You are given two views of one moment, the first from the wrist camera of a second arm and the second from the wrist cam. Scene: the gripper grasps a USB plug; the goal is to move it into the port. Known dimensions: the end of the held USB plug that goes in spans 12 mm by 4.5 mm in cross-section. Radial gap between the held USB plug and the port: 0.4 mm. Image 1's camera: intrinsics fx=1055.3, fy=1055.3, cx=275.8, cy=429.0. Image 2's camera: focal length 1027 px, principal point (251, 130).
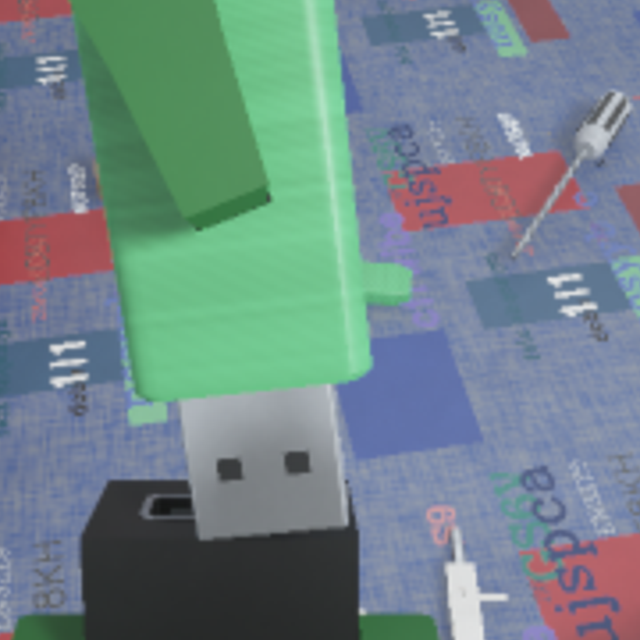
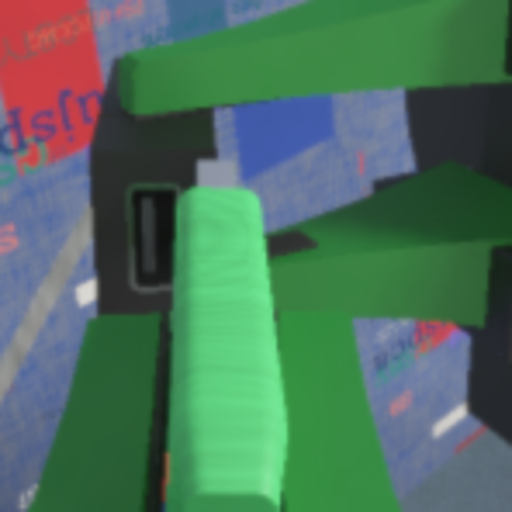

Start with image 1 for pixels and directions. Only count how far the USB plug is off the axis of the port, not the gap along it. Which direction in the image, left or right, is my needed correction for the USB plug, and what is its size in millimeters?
Left, 4.2 mm
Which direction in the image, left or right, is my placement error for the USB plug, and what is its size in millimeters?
Right, 4.2 mm
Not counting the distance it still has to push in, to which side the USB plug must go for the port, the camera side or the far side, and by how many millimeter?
To the far side, 7.0 mm.
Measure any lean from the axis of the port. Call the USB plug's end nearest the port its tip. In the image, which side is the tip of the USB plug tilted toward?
Right
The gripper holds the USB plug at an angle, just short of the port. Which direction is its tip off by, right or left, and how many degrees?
Right, 7 degrees
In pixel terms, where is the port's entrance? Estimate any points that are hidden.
(224, 506)
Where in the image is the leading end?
(274, 525)
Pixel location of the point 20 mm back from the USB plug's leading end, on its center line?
(241, 278)
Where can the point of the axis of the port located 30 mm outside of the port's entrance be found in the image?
(219, 151)
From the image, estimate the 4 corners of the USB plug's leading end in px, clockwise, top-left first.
(205, 522), (348, 508), (348, 528), (197, 542)
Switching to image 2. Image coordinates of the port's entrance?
(155, 238)
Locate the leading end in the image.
(212, 205)
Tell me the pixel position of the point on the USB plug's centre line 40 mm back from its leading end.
(221, 440)
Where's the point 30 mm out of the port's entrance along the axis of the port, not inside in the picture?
(146, 370)
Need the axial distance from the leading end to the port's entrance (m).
0.0009 m
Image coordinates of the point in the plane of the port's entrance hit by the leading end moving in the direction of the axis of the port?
(212, 202)
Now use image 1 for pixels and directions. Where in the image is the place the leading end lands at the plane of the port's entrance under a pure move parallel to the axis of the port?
(274, 535)
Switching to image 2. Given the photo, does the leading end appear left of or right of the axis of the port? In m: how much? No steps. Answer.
Right, 0.0068 m
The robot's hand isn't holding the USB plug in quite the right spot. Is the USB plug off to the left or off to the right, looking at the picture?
It's off to the right.
